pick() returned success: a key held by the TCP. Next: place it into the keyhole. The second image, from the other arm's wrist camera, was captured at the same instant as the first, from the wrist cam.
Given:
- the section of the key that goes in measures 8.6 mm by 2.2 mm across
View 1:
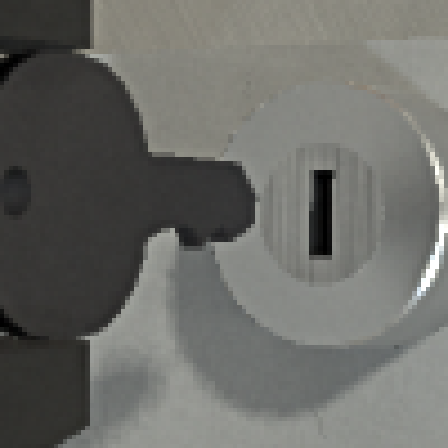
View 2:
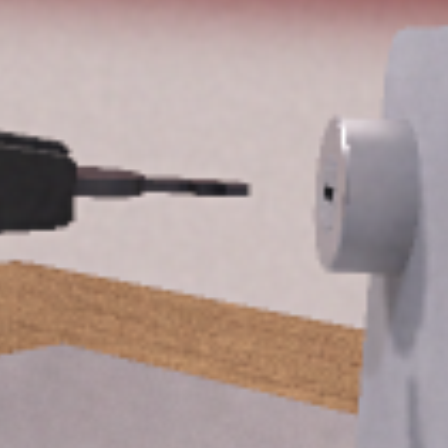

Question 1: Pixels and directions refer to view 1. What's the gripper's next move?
It's lined up and straight, so slide it straight in.
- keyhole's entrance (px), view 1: (321, 213)
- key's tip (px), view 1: (246, 209)
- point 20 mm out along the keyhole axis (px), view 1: (216, 205)
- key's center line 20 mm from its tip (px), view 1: (127, 200)
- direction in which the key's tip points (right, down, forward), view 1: [0.55, 0.05, 0.83]
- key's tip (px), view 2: (249, 190)
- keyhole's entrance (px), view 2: (329, 193)
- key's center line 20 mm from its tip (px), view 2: (136, 183)
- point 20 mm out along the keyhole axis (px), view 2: (217, 187)
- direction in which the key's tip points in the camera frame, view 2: [0.99, 0.06, 0.09]
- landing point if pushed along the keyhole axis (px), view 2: (329, 194)
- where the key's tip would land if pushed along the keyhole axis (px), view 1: (319, 214)
